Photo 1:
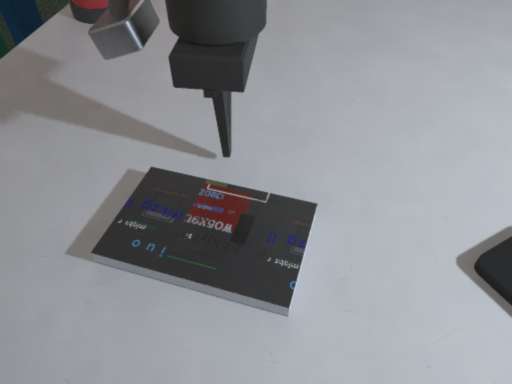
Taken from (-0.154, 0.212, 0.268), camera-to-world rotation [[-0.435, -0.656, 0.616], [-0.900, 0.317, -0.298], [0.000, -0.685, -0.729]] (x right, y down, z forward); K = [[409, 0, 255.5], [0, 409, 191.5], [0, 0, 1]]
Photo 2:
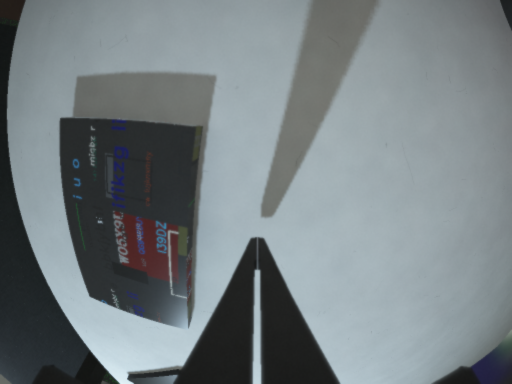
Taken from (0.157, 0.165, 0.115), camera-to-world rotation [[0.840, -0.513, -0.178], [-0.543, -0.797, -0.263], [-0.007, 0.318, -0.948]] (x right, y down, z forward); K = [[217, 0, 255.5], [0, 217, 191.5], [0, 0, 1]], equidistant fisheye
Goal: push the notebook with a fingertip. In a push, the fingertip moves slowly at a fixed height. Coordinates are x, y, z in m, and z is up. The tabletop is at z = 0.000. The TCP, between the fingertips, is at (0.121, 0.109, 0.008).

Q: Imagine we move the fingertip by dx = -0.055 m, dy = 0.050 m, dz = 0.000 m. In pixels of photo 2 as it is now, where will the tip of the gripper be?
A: (137, 219)

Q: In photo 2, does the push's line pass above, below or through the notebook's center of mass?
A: Above it

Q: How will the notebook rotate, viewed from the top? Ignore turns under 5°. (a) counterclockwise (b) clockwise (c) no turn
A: a
